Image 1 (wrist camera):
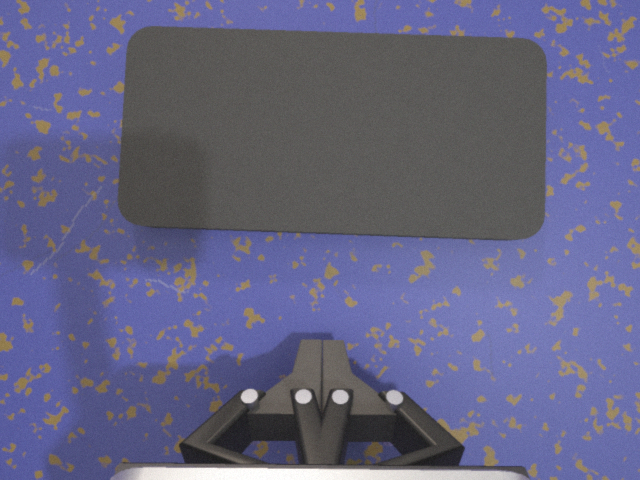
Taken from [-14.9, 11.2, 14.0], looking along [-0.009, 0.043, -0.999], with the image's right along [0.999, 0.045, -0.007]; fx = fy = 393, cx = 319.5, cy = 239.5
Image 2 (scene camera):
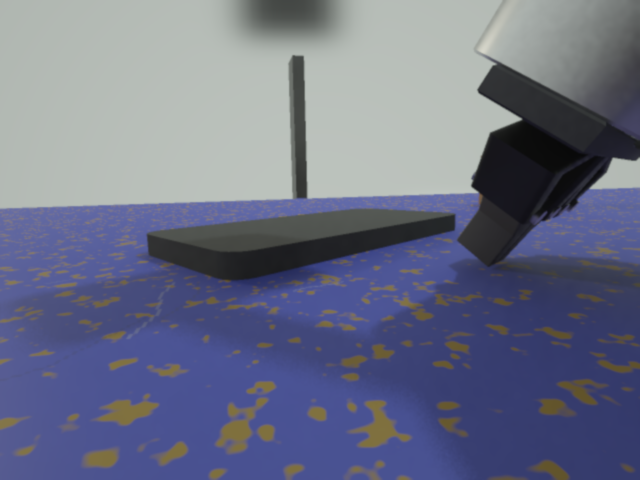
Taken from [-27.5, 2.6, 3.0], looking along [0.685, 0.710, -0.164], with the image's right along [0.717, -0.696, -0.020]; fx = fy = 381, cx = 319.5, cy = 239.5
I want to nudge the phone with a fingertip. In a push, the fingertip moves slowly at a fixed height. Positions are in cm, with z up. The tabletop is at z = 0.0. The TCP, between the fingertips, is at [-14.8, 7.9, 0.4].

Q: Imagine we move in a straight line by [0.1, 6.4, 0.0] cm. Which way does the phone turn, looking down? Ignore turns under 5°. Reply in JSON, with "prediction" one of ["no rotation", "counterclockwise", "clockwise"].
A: {"prediction": "no rotation"}

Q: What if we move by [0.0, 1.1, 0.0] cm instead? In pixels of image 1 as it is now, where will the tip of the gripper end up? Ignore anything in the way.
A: [323, 322]
